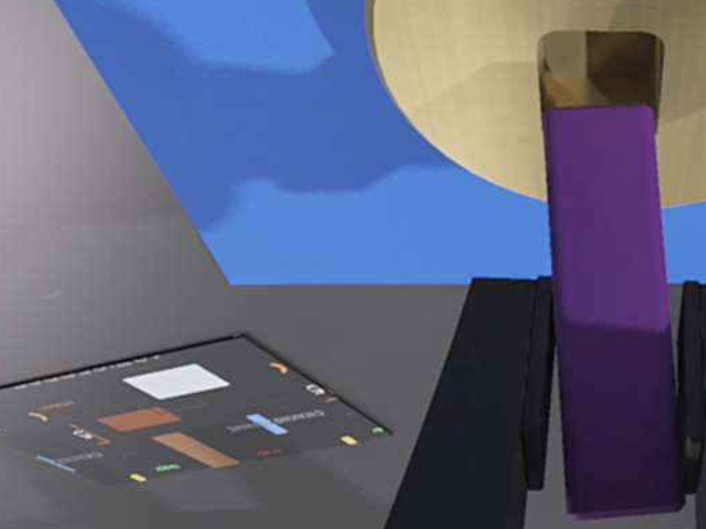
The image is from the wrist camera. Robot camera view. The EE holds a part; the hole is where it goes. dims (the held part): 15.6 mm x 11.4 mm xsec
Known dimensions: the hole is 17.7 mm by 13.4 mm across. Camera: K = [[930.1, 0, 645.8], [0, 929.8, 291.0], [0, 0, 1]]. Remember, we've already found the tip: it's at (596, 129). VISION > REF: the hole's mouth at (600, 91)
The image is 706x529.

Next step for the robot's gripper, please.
Tilt the part's rear end 3° to the left and 21° toward the viewer, pivoting on its tip. Move the part 1 mm toward the viewer. Then push it straight in.
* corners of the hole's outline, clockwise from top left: (534, 30), (666, 31), (656, 144), (542, 144)
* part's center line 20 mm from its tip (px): (609, 310)
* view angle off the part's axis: 70°
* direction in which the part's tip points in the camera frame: [-0.08, -0.98, 0.17]
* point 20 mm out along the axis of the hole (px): (602, 241)
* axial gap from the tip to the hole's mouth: 5 mm
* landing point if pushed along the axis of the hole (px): (595, 97)
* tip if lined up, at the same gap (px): (600, 123)
